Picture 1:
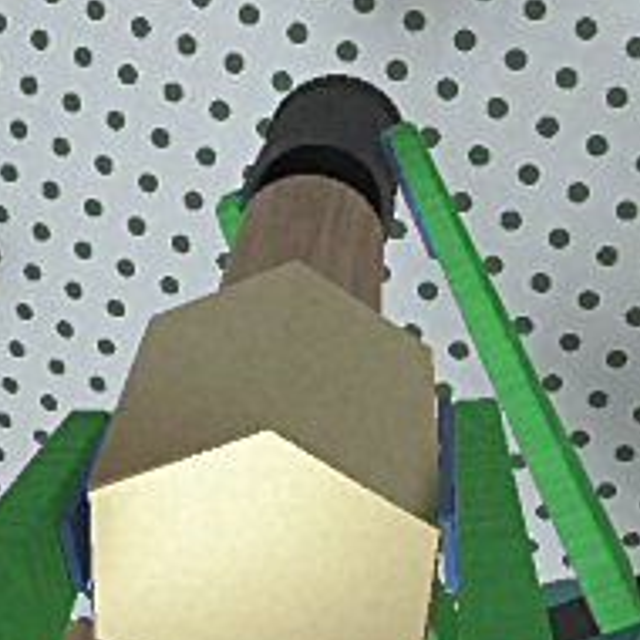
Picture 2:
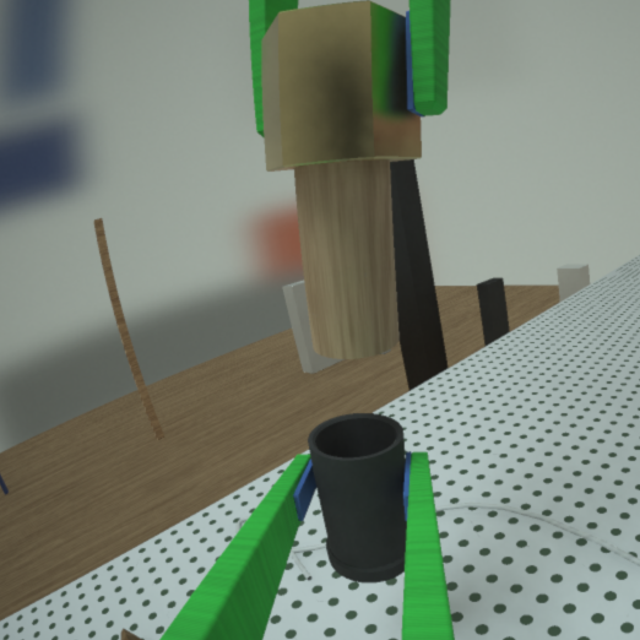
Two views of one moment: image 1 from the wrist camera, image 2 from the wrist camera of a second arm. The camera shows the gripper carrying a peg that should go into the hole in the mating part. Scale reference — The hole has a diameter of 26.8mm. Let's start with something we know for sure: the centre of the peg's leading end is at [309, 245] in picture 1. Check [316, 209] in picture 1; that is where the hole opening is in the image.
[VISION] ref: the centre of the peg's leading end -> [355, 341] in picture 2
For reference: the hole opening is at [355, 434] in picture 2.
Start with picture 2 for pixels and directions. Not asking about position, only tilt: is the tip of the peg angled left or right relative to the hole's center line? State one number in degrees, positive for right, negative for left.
1
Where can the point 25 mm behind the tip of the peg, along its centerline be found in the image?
[348, 260]
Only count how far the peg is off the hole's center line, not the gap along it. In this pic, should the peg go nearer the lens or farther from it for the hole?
Nearer
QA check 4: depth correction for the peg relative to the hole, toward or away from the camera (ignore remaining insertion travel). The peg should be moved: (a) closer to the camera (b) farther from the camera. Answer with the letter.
a
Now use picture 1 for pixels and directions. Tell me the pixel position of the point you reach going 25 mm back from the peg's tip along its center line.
[299, 309]
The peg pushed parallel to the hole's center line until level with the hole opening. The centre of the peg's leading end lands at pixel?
[325, 193]
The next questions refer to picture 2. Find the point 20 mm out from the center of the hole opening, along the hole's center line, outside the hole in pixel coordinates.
[348, 377]
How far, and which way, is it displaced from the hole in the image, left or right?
3 mm right
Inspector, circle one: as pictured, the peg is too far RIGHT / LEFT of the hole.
Right
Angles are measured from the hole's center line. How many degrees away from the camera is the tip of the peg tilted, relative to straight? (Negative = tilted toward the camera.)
5°
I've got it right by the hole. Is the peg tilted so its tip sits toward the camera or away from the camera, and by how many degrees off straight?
Tip away from the camera, 5°
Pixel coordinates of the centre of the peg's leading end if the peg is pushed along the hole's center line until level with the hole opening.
[365, 430]
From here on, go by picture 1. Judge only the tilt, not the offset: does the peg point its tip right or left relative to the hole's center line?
left
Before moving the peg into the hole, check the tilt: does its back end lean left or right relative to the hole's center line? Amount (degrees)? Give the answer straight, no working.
3 degrees right
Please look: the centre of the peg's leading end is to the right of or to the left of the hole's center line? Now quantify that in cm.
0.1 cm right
